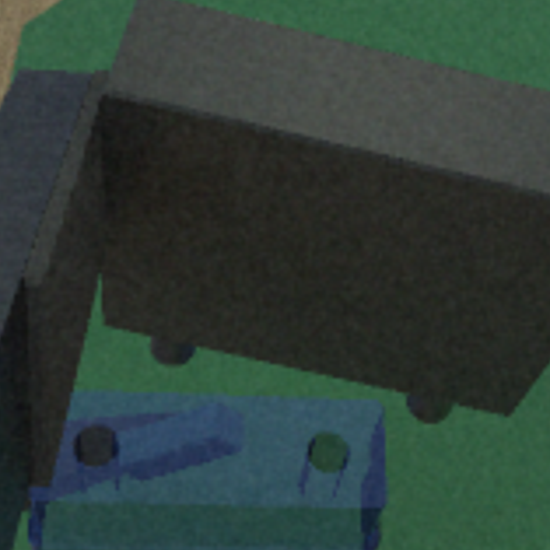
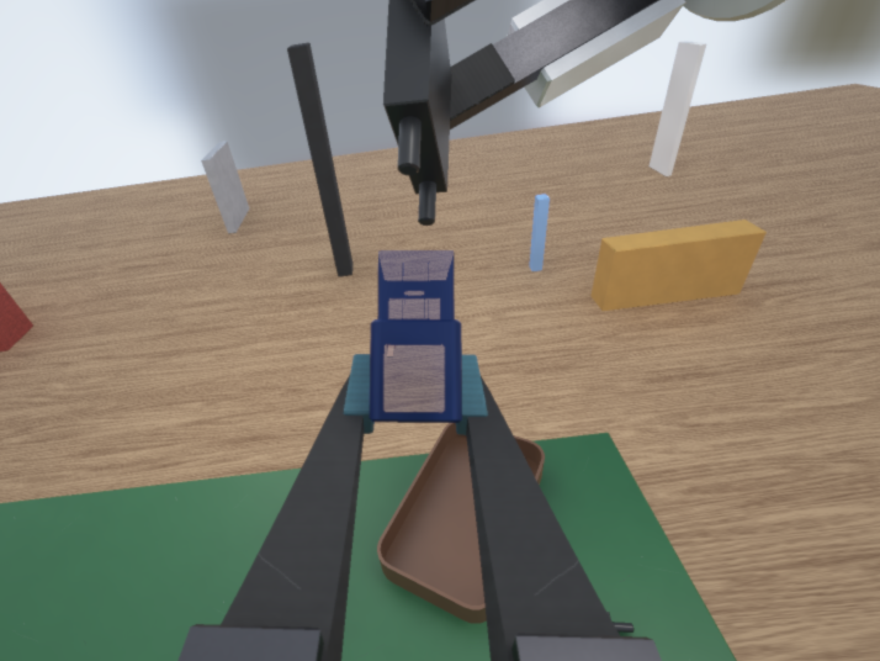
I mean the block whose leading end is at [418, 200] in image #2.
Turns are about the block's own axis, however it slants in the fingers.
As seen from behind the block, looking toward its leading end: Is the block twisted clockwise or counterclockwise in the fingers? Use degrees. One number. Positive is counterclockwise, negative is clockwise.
-11
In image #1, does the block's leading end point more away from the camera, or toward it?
Away
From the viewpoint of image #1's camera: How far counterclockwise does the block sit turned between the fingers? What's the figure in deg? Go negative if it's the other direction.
-11
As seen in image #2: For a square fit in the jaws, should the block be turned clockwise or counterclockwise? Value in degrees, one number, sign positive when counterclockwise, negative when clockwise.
-11
